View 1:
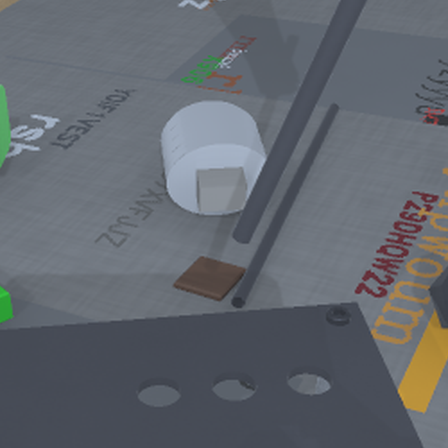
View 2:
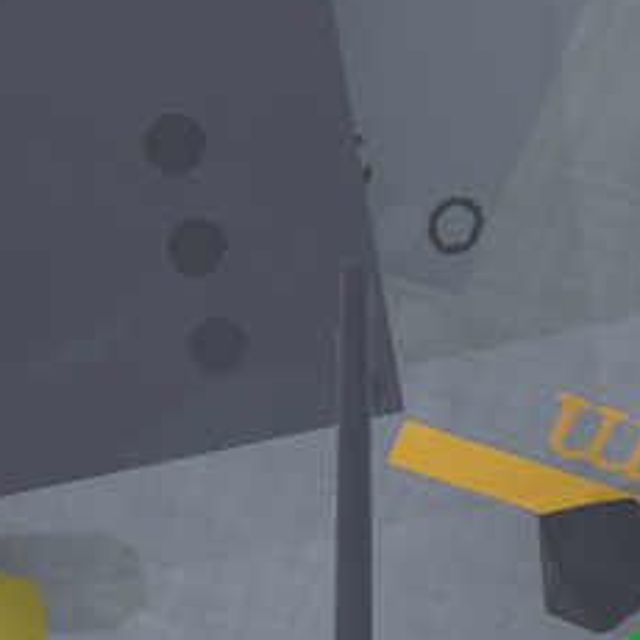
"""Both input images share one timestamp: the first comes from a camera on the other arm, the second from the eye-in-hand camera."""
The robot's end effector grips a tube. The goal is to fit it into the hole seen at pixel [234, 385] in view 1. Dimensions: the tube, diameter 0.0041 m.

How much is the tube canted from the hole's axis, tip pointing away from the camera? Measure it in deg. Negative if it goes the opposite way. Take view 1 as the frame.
3.9

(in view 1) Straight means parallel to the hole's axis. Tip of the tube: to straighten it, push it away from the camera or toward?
Toward

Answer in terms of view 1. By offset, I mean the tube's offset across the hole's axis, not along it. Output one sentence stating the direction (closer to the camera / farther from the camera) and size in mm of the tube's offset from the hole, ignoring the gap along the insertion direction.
The tube is 21 mm farther from the camera.

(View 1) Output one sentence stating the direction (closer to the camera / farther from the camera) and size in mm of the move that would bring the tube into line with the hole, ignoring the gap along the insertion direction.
Move it 21 mm closer to the camera.

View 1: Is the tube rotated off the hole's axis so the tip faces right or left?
left
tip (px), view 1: (241, 237)
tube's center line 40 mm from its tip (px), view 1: (330, 48)
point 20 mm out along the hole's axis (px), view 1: (239, 302)
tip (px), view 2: (355, 279)
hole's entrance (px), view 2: (197, 248)
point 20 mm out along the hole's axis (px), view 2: (196, 285)
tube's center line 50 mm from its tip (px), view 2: (354, 531)
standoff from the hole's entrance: 21 mm
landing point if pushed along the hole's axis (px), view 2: (344, 241)
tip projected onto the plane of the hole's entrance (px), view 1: (236, 323)

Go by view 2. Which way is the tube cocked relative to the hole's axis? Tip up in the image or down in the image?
up

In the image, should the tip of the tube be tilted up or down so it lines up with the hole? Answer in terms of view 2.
down
